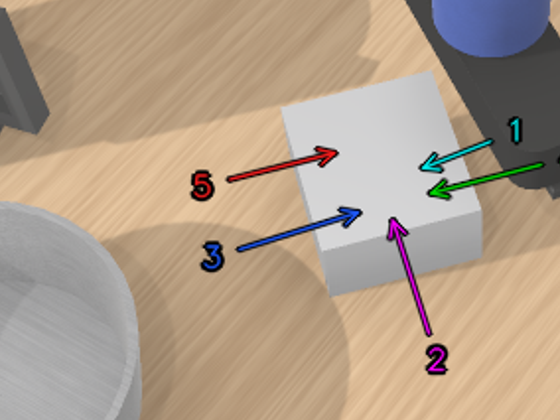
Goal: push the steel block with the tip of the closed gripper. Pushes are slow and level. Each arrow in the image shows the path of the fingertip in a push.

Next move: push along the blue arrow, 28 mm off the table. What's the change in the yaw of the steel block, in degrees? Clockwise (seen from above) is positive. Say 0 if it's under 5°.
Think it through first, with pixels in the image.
The push goes from (238, 249) to (358, 212).
In the image, it goes mostly right.
The center of mass is at (381, 182). Projected to the push's height, it's at (380, 170).
The push's line passes below the center of mass.
Pushing right, below the center of mass, turns it counterclockwise.
Answer: -14
